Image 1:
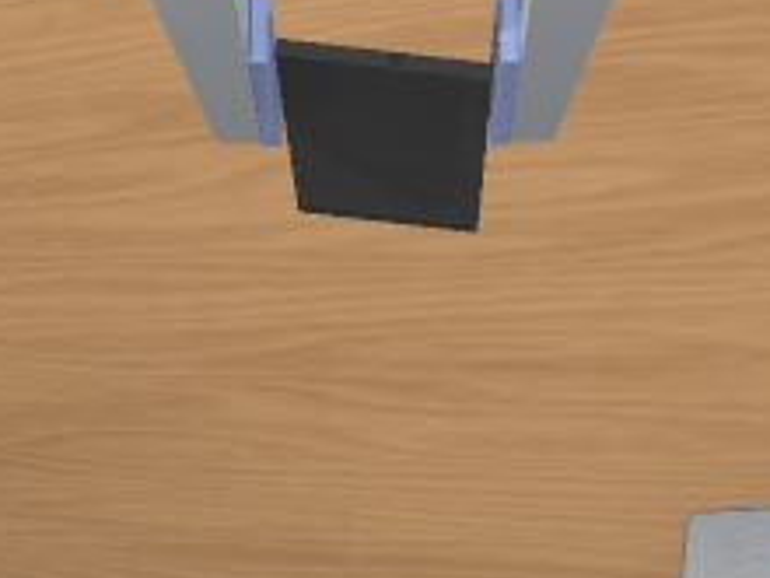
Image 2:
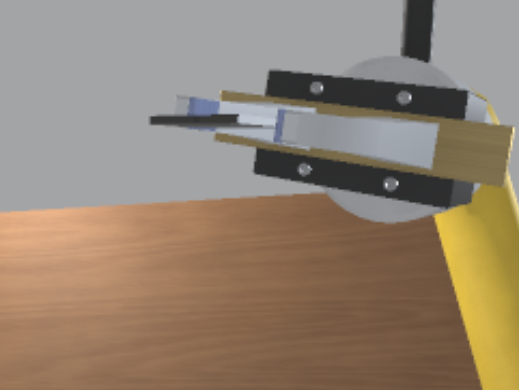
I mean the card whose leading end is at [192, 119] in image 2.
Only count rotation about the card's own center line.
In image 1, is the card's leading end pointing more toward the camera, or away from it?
away
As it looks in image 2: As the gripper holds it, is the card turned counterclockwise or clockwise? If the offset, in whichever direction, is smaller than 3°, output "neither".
counterclockwise
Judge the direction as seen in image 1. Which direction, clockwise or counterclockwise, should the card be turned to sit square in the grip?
counterclockwise
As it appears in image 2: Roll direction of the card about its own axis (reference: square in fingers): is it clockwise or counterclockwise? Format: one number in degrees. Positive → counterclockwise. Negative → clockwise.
8
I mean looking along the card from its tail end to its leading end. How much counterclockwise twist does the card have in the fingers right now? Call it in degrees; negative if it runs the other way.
-8
